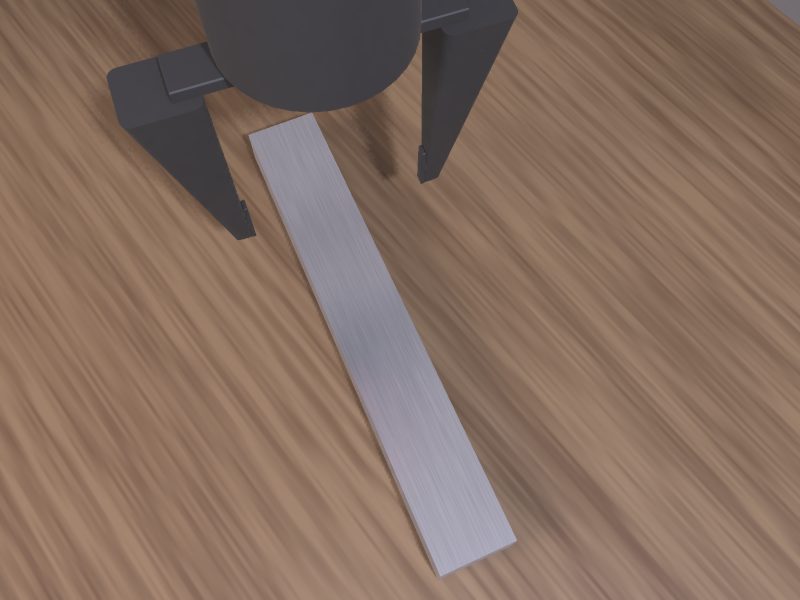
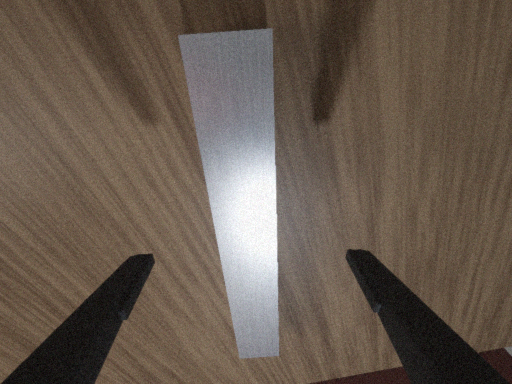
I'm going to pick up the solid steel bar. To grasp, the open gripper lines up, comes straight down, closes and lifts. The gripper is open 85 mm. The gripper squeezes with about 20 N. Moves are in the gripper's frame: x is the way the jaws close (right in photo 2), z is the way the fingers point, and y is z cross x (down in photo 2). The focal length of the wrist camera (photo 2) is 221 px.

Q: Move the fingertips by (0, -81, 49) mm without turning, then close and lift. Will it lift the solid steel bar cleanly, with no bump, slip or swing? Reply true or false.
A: false

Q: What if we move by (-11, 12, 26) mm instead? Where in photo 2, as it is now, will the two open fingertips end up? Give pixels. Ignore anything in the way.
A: (156, 239) and (305, 236)

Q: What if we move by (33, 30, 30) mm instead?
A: (236, 256) and (369, 253)

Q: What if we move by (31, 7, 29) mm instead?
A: (230, 227) and (376, 224)

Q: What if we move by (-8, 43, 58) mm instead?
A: (184, 242) and (295, 240)

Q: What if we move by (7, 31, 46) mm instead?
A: (199, 240) and (321, 238)

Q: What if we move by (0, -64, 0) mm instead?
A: (106, 101) and (386, 100)

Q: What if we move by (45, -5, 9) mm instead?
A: (255, 234) and (433, 230)
